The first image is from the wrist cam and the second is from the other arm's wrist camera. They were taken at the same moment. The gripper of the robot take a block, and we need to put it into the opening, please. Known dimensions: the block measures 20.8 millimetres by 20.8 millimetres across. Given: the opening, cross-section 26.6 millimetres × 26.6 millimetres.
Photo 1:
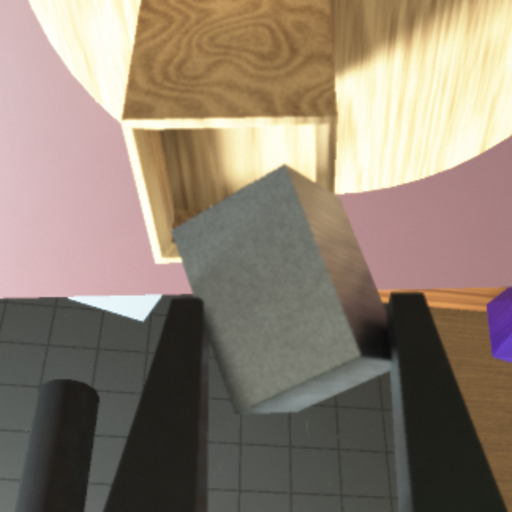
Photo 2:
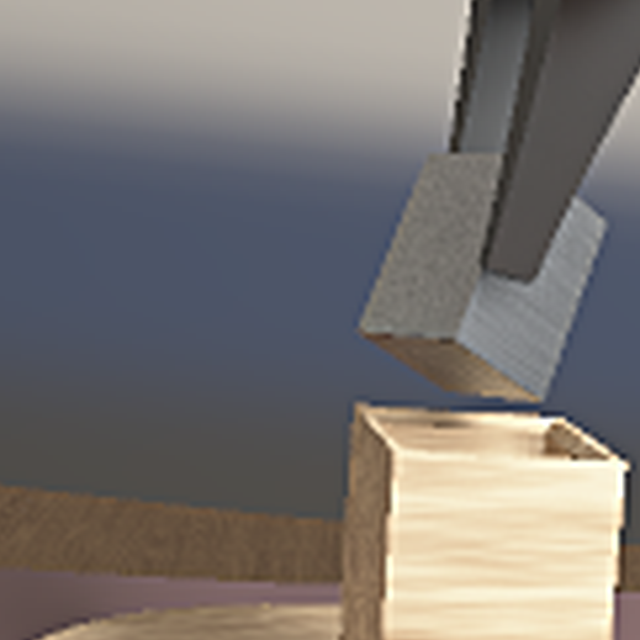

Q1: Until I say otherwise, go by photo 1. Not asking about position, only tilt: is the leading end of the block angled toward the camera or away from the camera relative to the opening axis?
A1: toward
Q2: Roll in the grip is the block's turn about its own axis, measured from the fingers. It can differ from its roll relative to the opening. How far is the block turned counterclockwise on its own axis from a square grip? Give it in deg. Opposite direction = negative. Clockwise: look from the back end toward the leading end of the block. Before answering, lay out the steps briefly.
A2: Across its leading end, its midline runs from [206, 242] to [314, 181]
Square in the fingers, that would run from [196, 233] to [320, 191]
So it's rolled about 27° counterclockwise
Answer: 27
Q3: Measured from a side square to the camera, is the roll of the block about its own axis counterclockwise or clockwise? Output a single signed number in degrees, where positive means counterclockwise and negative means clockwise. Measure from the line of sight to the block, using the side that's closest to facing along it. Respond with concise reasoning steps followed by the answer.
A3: Across its leading end, its midline runs from [206, 242] to [314, 181]
Square to the camera, that would run from [197, 236] to [320, 189]
So it's rolled about 21° counterclockwise
Answer: 21
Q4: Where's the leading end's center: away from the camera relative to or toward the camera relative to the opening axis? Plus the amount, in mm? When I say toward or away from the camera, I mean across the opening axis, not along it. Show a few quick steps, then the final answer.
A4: Photo 1: leading end at [258, 212], opening at [237, 197]
Photo 2: leading end at [449, 367], opening at [484, 433]
Let g be the gap along the axis, d the offset away from photo 1's camera, and s the offset to the right in photo 1
s ≈ 3.6 mm
In photo 1 it looks 2.2 mm out along the axis: 0.7 g + 0.71 d - 0.01 s = 2.2
In photo 2 it looks -5.9 mm across the axis (right is positive): 0.98 d - 0.18 s = -5.9
Solving: g = 8.6 mm, d = -5.4 mm
Answer: toward, 5.4 mm
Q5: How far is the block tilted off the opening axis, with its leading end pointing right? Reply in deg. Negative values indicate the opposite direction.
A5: -20
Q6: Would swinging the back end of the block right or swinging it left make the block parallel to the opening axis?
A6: left
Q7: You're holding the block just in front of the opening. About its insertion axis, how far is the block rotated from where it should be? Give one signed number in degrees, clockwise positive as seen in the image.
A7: -30°
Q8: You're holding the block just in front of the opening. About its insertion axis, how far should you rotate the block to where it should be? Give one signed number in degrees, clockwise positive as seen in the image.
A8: +30°
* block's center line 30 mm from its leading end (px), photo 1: [325, 386]
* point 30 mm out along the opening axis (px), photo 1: [233, 341]
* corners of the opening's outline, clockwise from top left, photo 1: [146, 137], [316, 133], [314, 247], [170, 250]
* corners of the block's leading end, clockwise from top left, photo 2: [356, 332], [455, 340], [543, 402], [444, 391]
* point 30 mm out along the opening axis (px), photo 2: [504, 228]
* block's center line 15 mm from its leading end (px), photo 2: [483, 276]
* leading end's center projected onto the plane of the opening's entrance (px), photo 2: [444, 426]
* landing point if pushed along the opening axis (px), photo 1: [259, 174]
